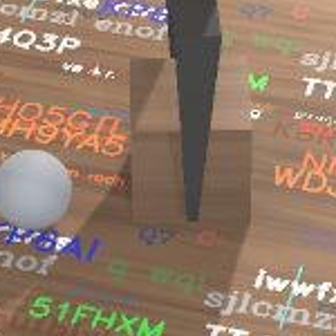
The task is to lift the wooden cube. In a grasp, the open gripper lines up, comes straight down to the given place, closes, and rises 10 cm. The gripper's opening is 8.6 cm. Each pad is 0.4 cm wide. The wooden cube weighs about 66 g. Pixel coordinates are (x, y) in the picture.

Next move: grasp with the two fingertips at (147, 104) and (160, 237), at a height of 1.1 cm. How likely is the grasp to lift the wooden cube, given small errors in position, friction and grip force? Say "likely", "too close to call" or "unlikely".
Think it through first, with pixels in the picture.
Way in: clear.
The fingers overlap it by 3.7 cm from their tips.
Width at the pads: 4.7 cm
Once gripped, the pads press on it head-on.
Weight: about 66 g
Center of mass: (189, 139), 1.5 cm horizontally from the middle of where it's gripped
The pads can hold that.
Answer: likely
